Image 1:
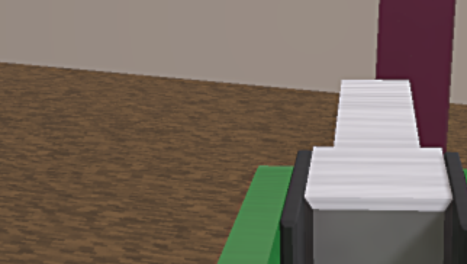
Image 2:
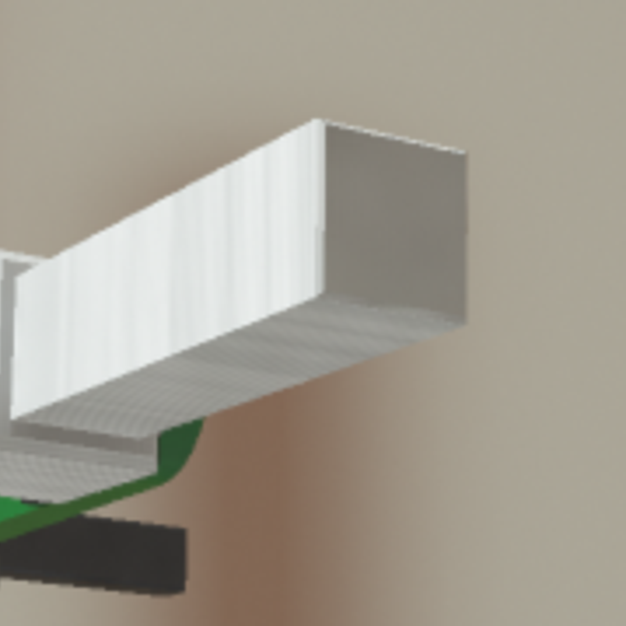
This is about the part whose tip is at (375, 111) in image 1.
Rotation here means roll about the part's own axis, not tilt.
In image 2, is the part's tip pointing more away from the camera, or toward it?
toward
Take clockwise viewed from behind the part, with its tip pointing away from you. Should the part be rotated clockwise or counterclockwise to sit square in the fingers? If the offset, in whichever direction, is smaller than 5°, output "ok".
ok
